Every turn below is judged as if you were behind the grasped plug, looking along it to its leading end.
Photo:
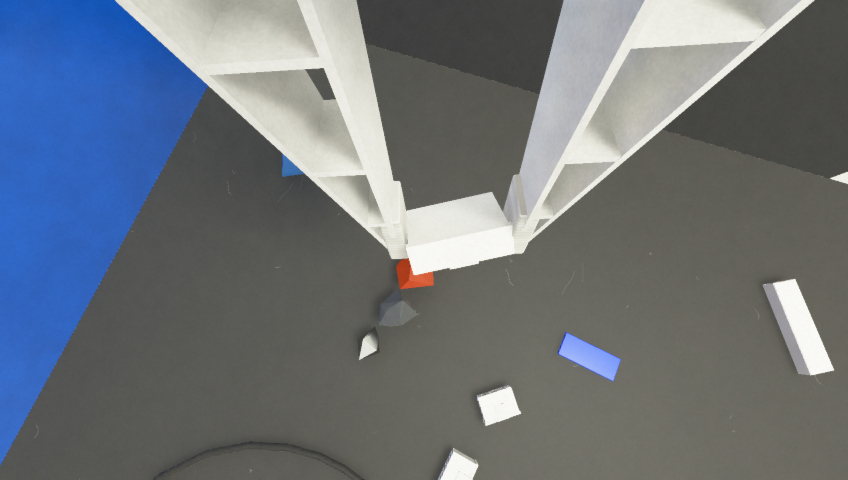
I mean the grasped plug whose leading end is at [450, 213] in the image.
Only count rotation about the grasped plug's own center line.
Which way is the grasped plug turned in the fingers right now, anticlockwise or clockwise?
Anticlockwise
